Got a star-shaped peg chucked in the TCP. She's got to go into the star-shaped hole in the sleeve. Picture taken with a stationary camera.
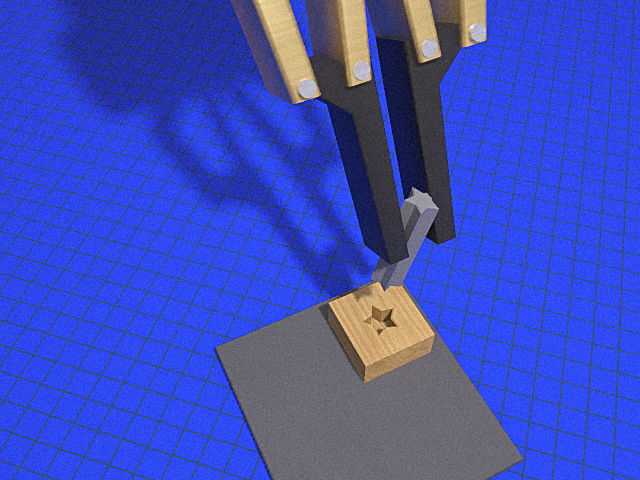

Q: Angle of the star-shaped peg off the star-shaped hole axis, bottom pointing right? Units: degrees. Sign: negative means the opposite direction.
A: -11
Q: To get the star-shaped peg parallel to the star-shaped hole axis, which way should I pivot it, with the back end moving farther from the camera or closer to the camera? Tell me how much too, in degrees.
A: 4° closer
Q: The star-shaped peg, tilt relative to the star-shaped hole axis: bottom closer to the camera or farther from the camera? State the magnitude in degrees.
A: 4° closer
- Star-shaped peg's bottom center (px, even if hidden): [385, 279]
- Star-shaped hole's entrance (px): [380, 318]
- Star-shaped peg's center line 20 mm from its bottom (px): [402, 242]
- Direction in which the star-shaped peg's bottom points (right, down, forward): [-0.19, 0.62, 0.76]
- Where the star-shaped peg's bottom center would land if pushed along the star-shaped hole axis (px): [380, 318]
